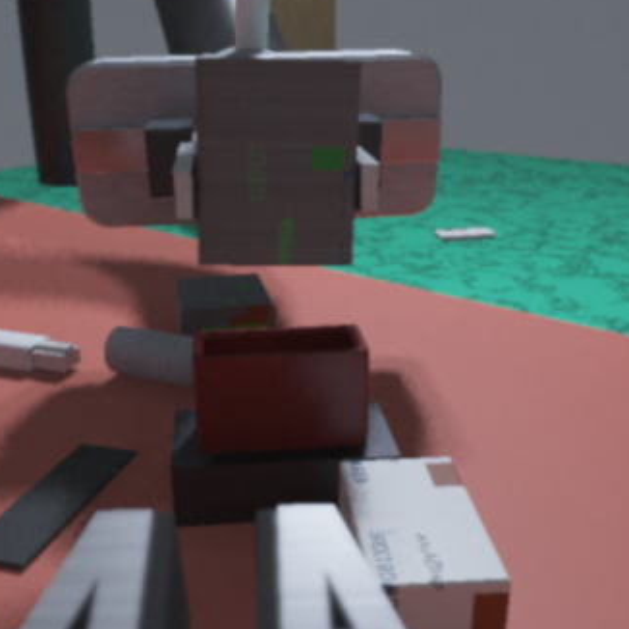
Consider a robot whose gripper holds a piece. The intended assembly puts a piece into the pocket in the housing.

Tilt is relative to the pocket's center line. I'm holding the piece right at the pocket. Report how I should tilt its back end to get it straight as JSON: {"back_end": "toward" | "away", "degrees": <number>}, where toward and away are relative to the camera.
{"back_end": "toward", "degrees": 5}

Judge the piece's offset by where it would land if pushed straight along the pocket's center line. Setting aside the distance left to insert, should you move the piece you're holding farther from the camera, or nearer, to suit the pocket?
Nearer

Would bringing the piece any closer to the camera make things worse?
No

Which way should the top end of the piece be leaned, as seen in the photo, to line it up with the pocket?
Left

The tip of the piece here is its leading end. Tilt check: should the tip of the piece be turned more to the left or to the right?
right

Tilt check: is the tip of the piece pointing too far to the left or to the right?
left
